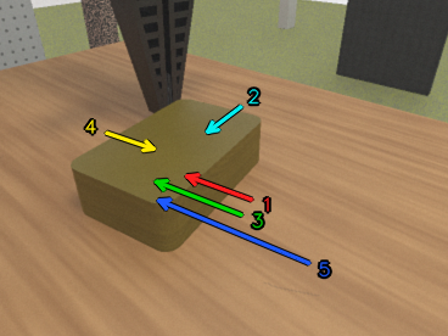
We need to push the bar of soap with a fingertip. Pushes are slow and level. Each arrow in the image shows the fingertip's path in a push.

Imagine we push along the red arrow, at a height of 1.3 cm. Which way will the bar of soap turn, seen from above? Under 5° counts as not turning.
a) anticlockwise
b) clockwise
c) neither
b
